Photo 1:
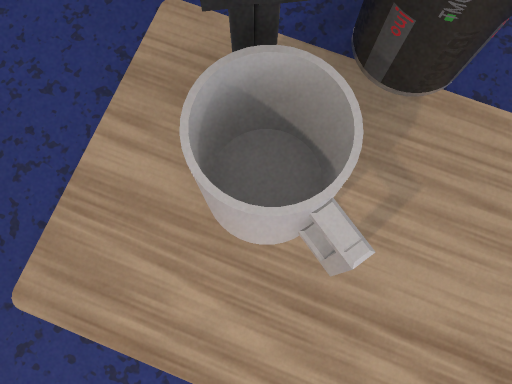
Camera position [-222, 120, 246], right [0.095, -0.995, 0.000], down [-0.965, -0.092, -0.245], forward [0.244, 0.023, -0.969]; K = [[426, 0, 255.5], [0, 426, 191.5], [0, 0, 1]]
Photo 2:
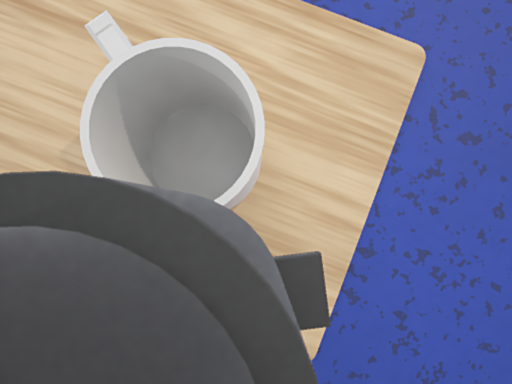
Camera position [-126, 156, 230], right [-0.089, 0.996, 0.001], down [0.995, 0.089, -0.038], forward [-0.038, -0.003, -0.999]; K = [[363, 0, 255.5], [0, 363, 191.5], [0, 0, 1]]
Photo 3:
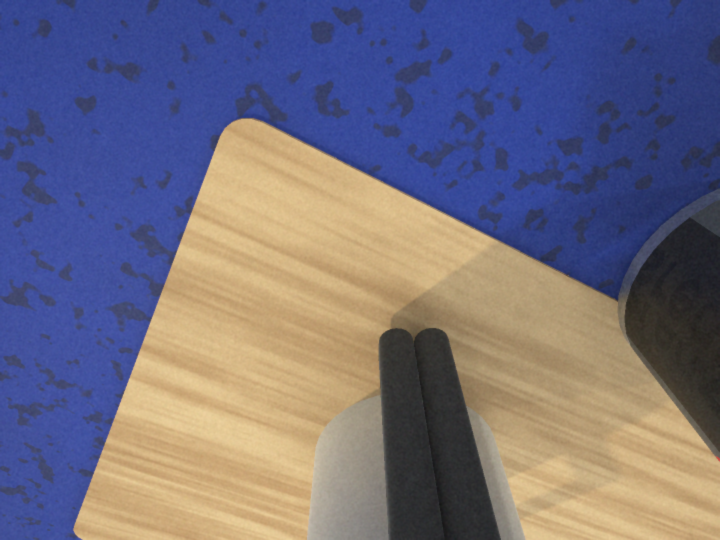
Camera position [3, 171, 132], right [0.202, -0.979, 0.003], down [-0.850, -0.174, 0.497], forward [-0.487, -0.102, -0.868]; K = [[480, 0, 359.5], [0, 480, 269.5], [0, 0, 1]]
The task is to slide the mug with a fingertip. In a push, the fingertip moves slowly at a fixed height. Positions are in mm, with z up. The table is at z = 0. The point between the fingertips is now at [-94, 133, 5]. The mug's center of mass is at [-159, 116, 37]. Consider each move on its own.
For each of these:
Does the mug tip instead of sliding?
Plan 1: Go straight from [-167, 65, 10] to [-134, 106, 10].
No.
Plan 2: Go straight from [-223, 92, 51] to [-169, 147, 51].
No.
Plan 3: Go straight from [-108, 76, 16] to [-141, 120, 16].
No.
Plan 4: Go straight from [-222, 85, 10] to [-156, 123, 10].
No.
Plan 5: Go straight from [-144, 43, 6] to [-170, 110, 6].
No.
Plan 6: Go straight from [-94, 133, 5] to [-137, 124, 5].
No.
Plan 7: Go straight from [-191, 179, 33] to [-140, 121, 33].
No.
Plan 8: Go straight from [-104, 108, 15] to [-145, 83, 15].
No.
